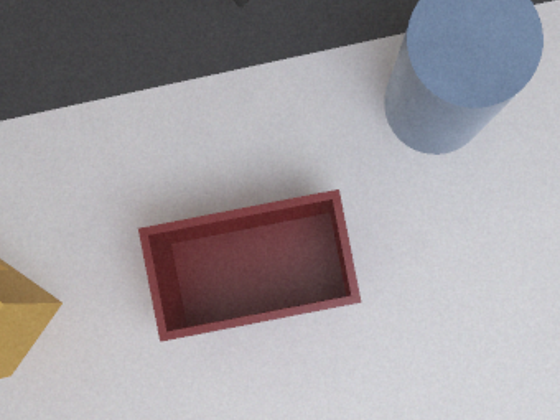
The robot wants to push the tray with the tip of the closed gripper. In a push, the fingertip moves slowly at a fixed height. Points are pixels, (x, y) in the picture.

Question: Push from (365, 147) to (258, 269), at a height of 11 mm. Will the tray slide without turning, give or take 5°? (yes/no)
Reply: no
